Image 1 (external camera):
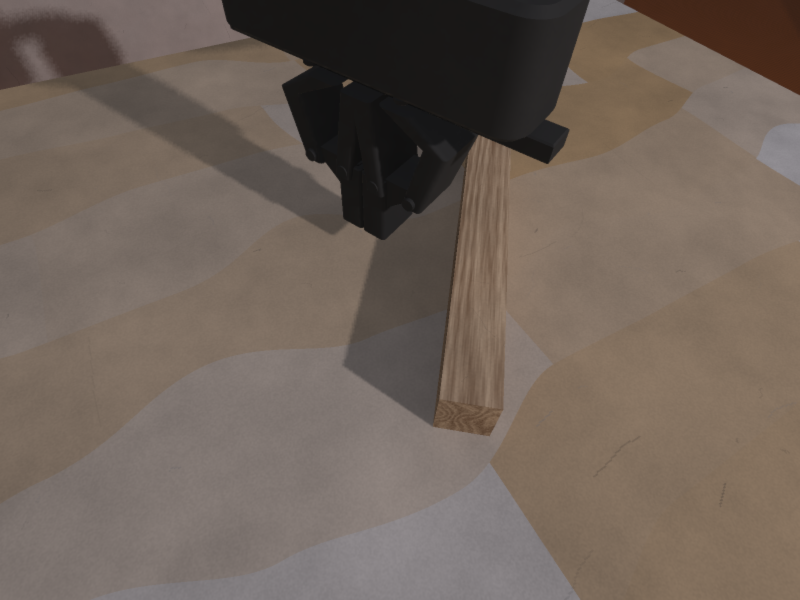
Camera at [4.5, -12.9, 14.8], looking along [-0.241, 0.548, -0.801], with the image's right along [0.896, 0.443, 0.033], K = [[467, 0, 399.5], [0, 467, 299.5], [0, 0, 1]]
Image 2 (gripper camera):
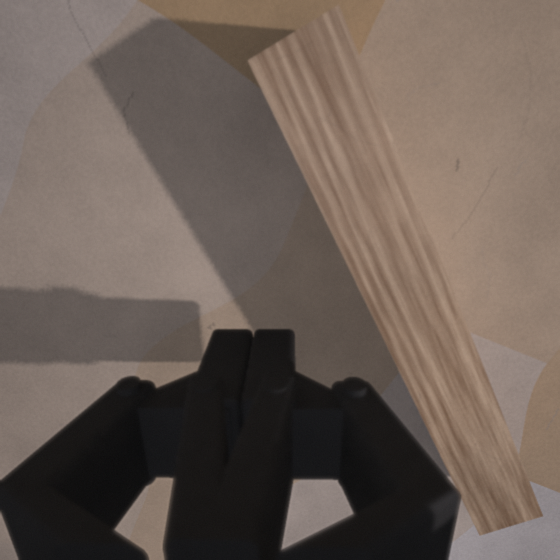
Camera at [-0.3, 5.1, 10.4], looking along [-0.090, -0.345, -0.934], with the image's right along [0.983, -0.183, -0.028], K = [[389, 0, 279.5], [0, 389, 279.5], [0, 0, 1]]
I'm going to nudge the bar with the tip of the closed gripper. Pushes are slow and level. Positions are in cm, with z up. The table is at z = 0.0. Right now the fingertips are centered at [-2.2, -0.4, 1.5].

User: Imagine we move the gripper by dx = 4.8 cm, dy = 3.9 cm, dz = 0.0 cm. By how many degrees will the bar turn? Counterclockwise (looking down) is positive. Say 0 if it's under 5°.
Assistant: -28

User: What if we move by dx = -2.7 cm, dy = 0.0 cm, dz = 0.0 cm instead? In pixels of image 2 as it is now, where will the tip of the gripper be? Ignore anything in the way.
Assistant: [157, 376]

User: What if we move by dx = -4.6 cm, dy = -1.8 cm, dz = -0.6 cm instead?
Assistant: [121, 423]
